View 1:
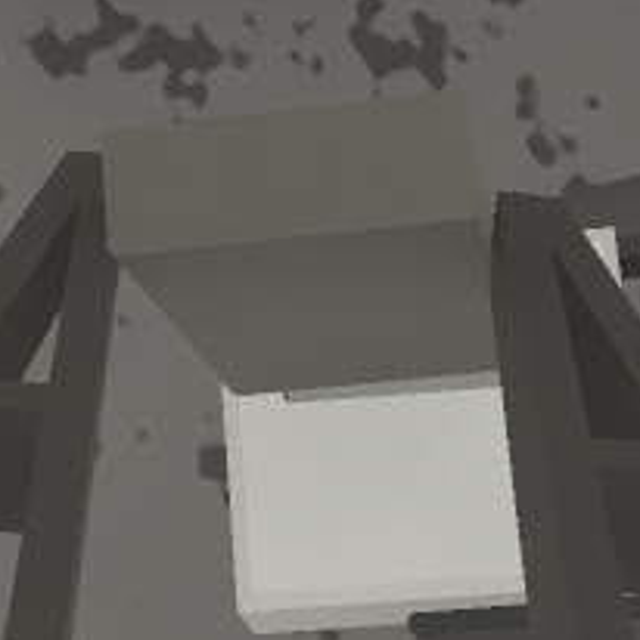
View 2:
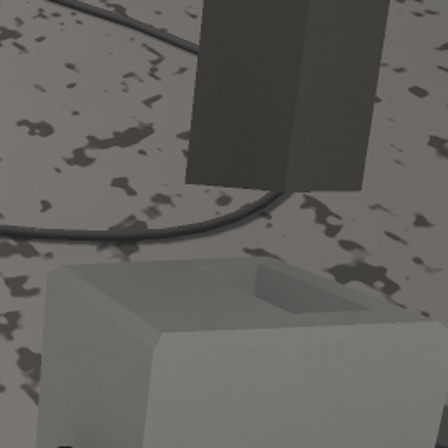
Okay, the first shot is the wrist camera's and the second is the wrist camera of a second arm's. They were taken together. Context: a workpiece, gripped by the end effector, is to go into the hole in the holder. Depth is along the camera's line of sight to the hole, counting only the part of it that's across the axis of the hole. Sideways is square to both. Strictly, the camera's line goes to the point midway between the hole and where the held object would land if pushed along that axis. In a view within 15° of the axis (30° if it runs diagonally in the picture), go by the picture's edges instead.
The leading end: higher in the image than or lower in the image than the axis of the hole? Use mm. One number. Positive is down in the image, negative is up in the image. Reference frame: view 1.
+0.6
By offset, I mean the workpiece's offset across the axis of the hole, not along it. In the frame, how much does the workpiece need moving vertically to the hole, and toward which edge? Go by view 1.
0.6 mm, toward the top edge
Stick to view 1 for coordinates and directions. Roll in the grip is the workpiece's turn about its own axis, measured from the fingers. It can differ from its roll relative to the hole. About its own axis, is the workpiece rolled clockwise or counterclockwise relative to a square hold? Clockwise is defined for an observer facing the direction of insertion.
Counterclockwise
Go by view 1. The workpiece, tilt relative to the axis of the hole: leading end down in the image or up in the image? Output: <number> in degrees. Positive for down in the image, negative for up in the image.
+1
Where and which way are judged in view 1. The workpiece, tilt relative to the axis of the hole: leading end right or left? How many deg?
Right, 5°
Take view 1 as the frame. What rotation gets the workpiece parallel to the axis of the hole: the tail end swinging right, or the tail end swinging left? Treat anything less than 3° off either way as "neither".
Right
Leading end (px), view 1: (368, 332)
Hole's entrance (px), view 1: (416, 343)
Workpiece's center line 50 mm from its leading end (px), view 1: (287, 175)
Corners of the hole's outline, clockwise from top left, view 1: (275, 304), (548, 283), (560, 382), (283, 403)
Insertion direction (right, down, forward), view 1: [0.07, 0.36, 0.93]
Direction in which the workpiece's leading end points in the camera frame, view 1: [0.16, 0.38, 0.91]
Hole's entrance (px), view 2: (273, 285)
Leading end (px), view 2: (263, 186)
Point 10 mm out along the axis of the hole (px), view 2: (288, 186)
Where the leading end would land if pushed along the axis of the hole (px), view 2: (251, 277)
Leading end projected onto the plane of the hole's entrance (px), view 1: (368, 352)
